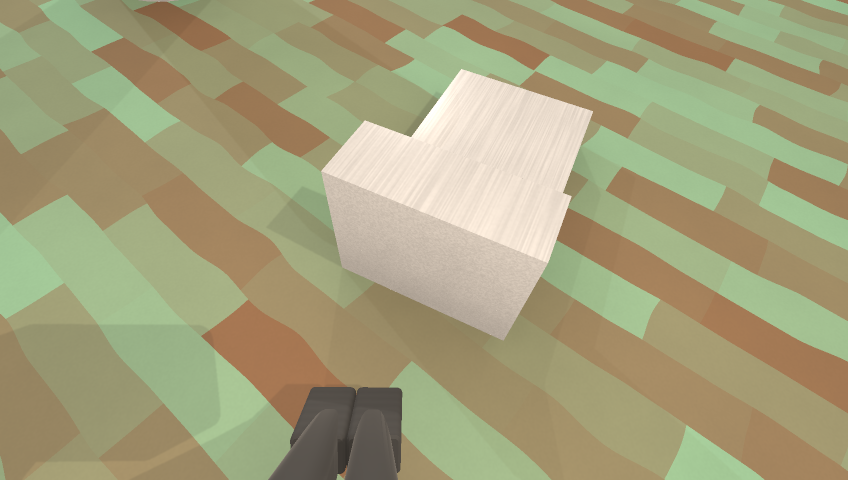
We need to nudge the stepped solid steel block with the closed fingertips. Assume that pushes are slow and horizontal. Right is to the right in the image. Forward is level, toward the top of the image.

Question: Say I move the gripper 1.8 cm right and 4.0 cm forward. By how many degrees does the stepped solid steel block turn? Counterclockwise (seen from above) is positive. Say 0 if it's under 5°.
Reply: 0

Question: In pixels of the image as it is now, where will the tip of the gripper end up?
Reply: (432, 255)

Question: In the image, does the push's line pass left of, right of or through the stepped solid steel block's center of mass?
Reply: Through it
